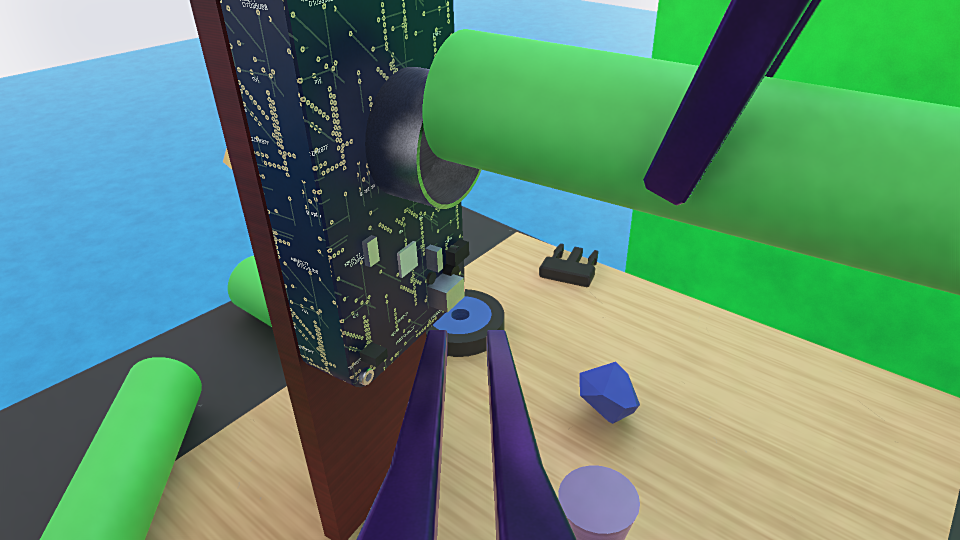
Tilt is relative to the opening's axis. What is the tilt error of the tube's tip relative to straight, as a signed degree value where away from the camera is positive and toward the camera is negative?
-2°
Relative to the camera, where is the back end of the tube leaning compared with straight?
Away from the camera
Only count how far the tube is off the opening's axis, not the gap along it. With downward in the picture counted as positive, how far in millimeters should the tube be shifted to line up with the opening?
+12.2 mm
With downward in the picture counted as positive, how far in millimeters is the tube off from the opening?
-12.2 mm
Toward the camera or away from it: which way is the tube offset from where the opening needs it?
Toward
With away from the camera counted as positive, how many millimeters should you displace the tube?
4.2 mm
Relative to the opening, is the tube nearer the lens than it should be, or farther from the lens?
Nearer
